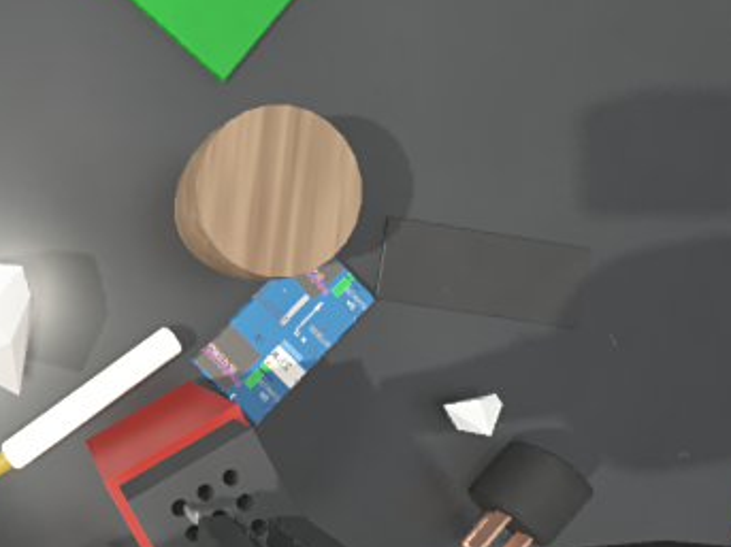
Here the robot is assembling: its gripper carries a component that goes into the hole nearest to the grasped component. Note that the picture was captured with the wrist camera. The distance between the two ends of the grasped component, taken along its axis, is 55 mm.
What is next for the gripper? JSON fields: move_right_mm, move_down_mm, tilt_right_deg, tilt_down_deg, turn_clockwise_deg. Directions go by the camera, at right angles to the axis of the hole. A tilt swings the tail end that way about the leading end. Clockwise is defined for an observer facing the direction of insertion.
{"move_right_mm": -2.1, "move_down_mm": -0.1, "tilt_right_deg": -8, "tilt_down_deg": -1, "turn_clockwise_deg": 0}
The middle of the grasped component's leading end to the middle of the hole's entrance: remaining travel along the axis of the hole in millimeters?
1.5 mm
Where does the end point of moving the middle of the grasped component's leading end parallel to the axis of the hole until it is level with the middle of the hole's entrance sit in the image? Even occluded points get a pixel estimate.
[187, 508]
